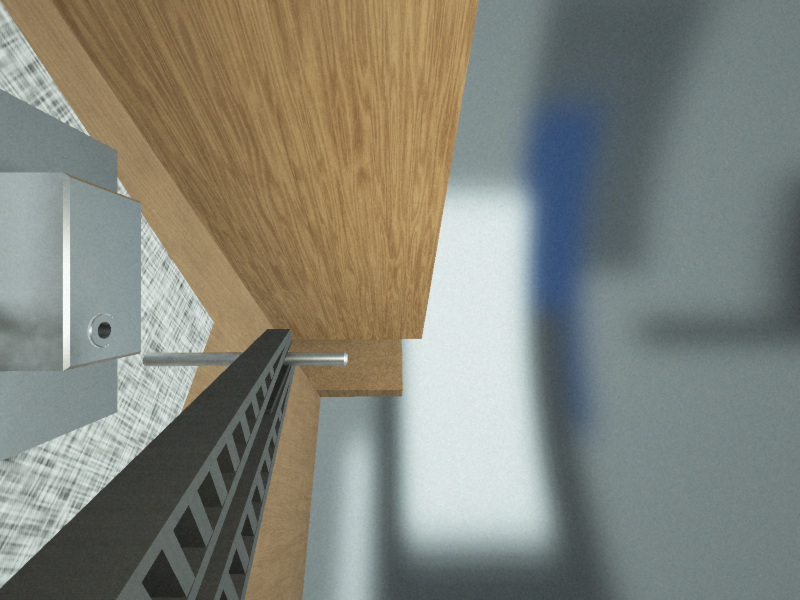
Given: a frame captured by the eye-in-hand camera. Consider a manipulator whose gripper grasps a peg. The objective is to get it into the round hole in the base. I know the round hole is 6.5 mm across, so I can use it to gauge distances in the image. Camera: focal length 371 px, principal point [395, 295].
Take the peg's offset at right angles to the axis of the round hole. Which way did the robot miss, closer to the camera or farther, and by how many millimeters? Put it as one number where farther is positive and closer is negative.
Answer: -8.0 mm
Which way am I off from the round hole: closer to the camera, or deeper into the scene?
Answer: Closer to the camera.
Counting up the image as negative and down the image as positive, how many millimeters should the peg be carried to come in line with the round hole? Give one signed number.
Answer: -10.7 mm
